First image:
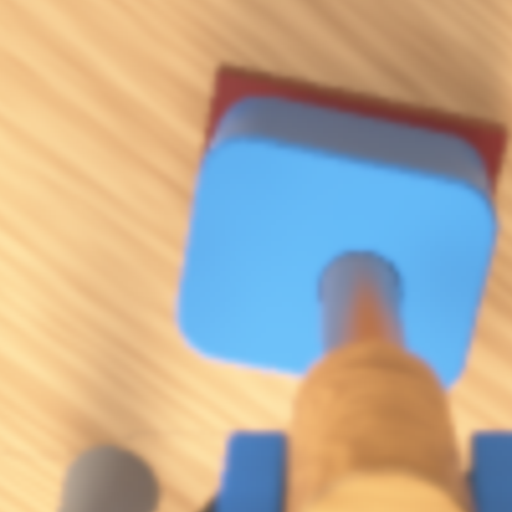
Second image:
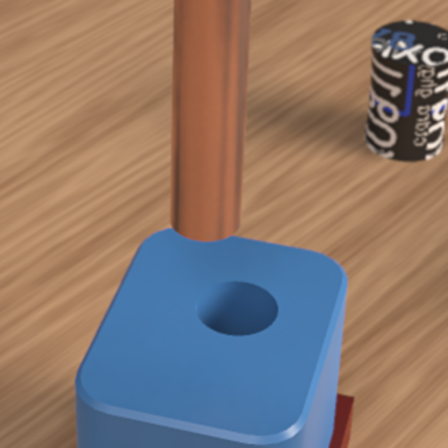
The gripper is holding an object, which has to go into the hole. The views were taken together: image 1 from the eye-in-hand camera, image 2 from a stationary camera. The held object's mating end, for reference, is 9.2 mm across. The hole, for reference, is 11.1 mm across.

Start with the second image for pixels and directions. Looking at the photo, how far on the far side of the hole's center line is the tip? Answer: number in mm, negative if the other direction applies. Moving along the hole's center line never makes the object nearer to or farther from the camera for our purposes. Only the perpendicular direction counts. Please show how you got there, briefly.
The second image: tip at [205, 220], hole at [236, 308]
The first image: tip at [358, 289], hole at [360, 292]
Let g be the gap along the axis, d the offset away from the second image's camera, and s the offset to the right in the second image
s ≈ -4.5 mm
In the second image it looks 11.0 mm out along the axis: 0.75 g + 0.66 d + 0.01 s = 11.0
In the first image it looks -0.2 mm across the axis (right is positive): 1.0 d + 0.06 s = -0.2
Solving: g = 14.7 mm, d = 0.1 mm
=> 0.1
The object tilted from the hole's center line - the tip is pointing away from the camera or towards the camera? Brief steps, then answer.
Tip at [205, 220]
30 mm back along its center line: [212, 12]
If it were straight, that would be at [211, 17]
The difference has a component of 4.9 px away from the camera
At about 4.3 px/mm, that's 4.9 / 4.3 = 1.1 mm
Its back end leans asin(1.1 / 30) = 2° that way, so its tip points towards the camera
=> towards
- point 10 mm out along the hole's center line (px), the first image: [359, 315]
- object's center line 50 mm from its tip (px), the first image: [373, 446]
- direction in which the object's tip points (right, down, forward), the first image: [-0.04, -0.41, 0.91]
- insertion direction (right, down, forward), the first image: [0.00, -0.41, 0.91]
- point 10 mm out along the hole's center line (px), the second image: [239, 249]
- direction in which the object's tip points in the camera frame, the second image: [-0.03, 0.84, 0.54]
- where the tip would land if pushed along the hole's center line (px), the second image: [202, 306]
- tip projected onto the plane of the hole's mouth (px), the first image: [360, 257]
